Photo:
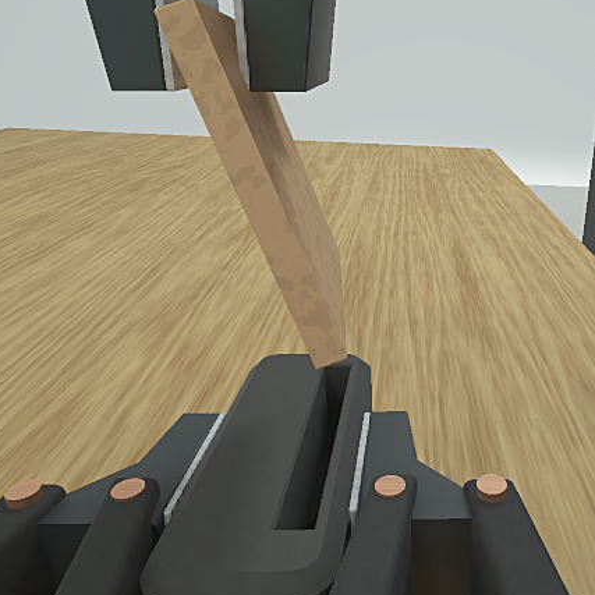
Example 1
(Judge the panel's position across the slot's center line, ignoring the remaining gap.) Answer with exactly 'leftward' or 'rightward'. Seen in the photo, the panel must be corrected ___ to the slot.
leftward
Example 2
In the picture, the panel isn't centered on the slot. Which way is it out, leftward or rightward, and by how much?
Rightward, 2.8 mm
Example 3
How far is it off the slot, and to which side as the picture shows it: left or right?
2.8 mm to the right
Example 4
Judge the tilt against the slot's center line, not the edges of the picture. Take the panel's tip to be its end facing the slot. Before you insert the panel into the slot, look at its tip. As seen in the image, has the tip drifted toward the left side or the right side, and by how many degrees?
The right side, 19 degrees
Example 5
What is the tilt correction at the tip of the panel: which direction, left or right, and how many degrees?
Left, 19°
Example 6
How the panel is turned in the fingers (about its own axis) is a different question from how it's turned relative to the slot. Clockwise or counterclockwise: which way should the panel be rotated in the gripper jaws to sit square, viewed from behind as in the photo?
Clockwise
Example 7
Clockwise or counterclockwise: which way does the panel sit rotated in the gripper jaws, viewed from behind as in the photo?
Counterclockwise
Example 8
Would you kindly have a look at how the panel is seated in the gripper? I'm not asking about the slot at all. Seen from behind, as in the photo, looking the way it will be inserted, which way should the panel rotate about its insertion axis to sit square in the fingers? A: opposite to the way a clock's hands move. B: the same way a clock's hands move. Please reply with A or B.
B
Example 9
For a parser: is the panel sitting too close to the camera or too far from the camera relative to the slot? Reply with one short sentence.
It is too close to the camera.
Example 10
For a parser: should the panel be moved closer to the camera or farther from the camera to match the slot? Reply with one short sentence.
It should be moved farther from the camera.
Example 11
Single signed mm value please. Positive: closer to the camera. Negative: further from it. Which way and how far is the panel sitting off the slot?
2.5
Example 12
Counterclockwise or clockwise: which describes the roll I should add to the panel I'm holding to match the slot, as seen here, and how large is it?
Clockwise, 9°.
